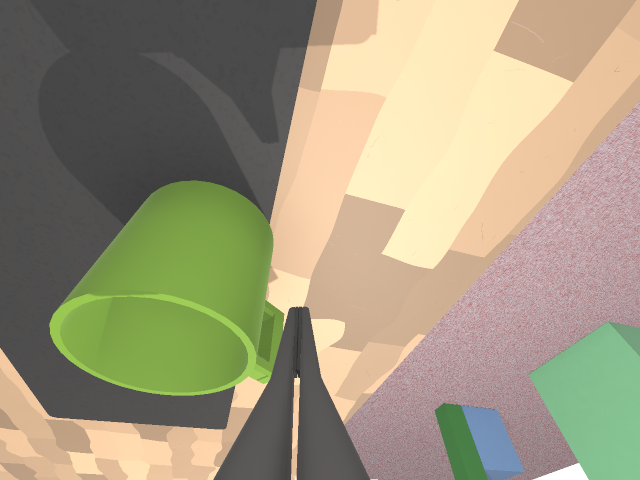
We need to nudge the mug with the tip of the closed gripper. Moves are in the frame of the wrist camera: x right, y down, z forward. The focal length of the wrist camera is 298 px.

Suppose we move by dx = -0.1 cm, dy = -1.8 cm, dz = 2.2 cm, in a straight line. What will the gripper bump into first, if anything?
Nothing
